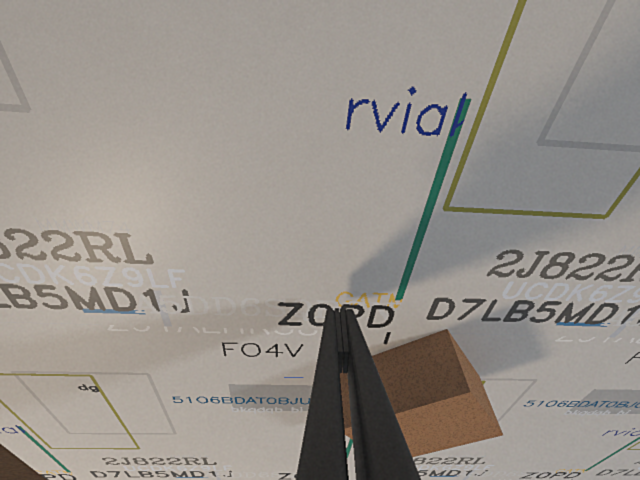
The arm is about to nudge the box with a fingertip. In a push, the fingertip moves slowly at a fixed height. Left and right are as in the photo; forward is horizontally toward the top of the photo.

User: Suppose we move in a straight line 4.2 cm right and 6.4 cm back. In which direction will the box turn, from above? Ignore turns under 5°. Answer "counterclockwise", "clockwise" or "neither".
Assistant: neither
